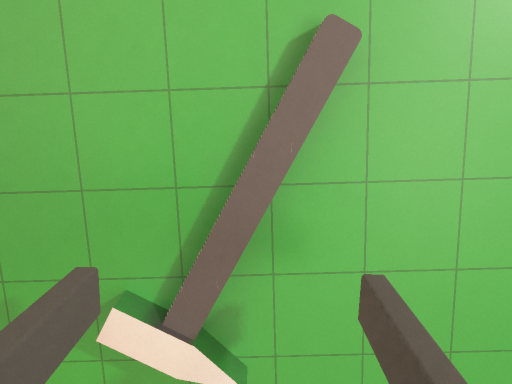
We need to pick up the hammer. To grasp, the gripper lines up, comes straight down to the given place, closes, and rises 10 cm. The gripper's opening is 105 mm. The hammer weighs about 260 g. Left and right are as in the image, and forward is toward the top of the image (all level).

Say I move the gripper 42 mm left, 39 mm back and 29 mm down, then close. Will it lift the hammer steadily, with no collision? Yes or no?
No

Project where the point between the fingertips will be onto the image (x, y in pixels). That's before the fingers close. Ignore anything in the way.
[149, 340]

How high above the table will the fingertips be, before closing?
28 mm

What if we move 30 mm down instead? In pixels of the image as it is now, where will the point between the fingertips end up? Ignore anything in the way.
[234, 265]

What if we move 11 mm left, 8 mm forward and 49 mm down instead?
[215, 237]

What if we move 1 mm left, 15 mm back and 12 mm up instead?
[225, 344]

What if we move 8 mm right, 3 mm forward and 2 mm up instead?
[248, 289]
